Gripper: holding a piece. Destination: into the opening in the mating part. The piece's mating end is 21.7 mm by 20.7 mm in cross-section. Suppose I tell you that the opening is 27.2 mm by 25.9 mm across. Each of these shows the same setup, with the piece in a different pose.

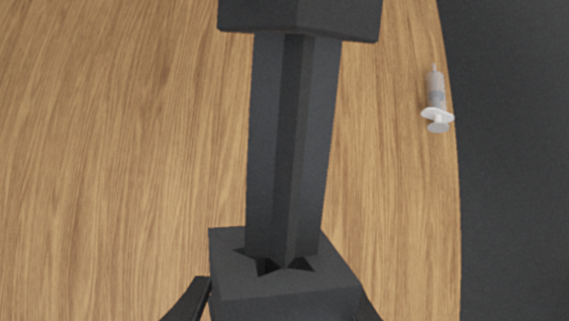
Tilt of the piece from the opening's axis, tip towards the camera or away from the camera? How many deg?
0.0°
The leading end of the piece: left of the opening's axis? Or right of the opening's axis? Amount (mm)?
right, 0.7 mm

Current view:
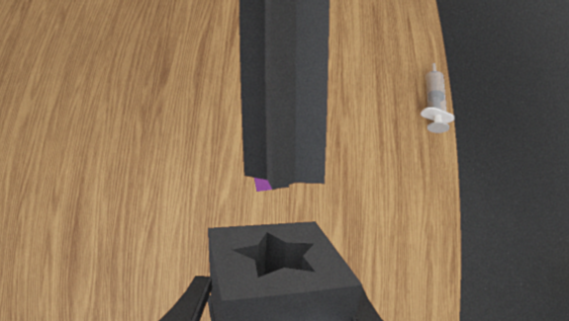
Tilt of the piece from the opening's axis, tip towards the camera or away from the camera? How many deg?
away, 0.4°
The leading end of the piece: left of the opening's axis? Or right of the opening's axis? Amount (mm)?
right, 1.2 mm

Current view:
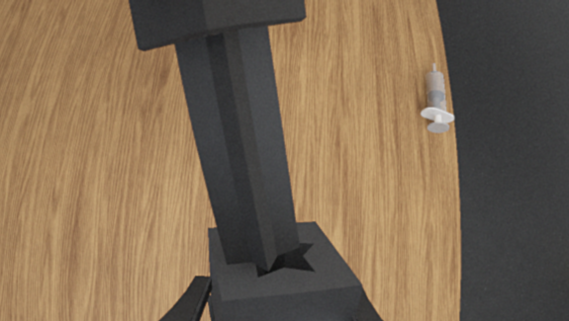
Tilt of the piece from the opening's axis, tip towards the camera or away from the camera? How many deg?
away, 3.7°
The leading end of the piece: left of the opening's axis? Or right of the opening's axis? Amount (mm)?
left, 4.7 mm

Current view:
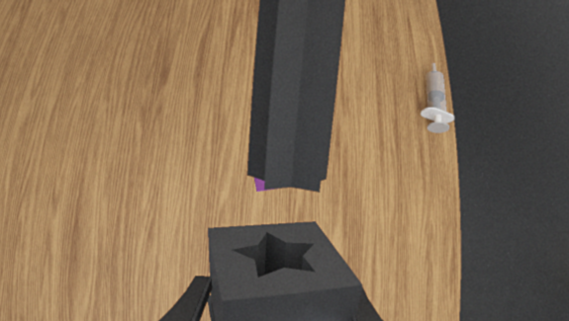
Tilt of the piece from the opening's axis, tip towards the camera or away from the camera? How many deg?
towards, 4.2°
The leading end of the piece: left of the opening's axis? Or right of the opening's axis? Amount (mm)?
right, 1.6 mm

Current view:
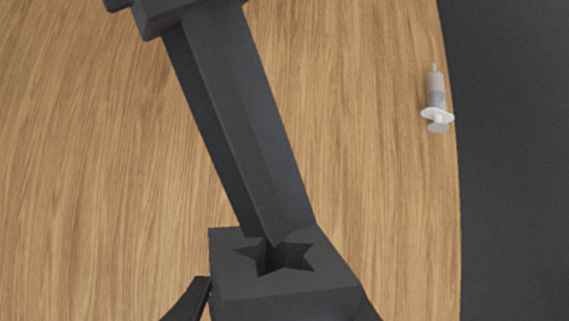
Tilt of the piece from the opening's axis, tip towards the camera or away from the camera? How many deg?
away, 2.5°
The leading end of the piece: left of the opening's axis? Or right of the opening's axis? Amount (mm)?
right, 1.0 mm

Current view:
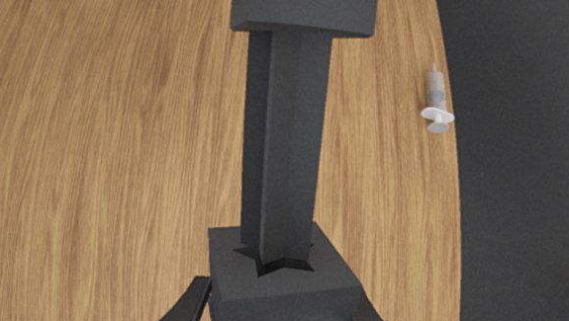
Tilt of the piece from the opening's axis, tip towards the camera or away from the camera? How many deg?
0.0°
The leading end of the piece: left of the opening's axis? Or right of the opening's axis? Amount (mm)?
0.0 mm

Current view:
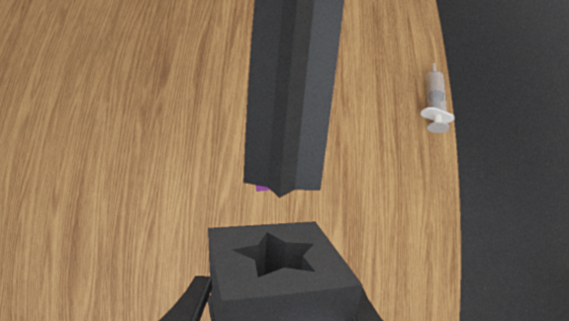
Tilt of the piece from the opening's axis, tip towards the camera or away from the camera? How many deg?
away, 2.5°
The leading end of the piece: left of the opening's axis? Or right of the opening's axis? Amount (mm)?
right, 0.1 mm

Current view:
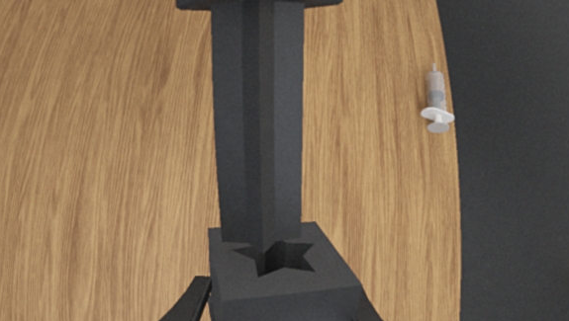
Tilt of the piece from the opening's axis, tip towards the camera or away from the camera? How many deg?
towards, 2.1°
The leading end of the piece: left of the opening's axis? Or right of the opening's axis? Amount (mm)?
left, 5.1 mm
